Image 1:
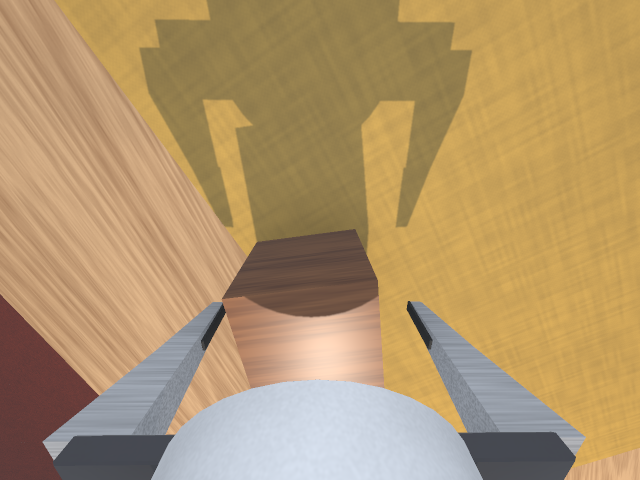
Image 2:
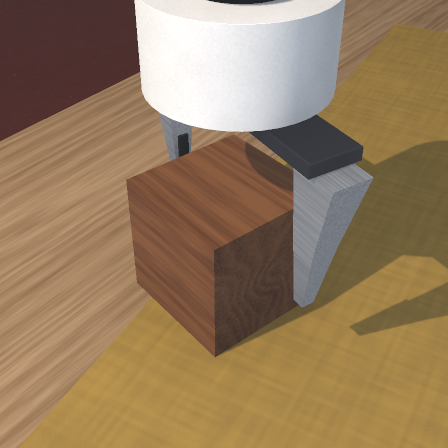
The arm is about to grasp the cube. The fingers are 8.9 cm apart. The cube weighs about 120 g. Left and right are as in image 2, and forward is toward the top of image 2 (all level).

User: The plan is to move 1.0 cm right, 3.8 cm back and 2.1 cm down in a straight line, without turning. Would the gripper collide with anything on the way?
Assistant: Yes
